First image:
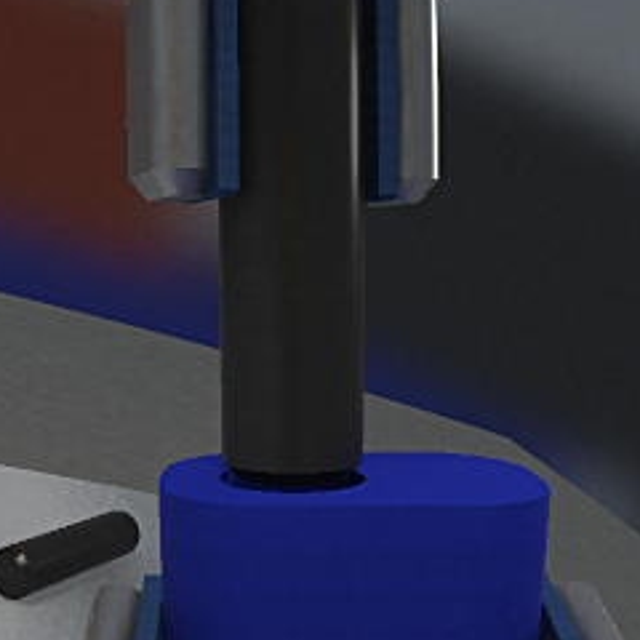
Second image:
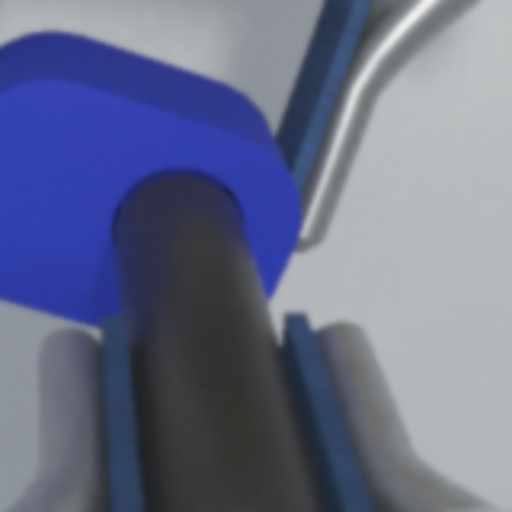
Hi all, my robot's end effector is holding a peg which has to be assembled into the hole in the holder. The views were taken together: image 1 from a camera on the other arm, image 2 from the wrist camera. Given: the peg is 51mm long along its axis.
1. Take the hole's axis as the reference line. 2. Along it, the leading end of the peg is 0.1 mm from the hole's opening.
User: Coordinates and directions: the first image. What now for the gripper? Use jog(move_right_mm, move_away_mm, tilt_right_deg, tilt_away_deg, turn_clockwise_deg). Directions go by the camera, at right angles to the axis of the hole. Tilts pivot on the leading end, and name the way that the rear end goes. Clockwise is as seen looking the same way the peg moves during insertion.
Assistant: jog(0.0, 0.0, 0, 0, 0)
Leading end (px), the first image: (292, 475)
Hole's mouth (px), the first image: (292, 477)
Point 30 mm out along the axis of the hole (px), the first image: (290, 117)
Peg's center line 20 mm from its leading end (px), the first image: (291, 235)
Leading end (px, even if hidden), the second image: (178, 229)
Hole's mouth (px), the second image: (178, 229)
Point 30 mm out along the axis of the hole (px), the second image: (212, 407)
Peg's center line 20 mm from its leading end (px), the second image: (199, 338)
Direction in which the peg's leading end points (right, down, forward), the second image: [-0.01, -0.52, 0.85]
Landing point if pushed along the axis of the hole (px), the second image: (178, 229)
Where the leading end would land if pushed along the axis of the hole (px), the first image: (292, 477)
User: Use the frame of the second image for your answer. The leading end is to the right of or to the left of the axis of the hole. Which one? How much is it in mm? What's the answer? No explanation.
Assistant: 0.0 mm
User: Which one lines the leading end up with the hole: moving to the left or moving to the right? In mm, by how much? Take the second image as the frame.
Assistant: 0.0 mm
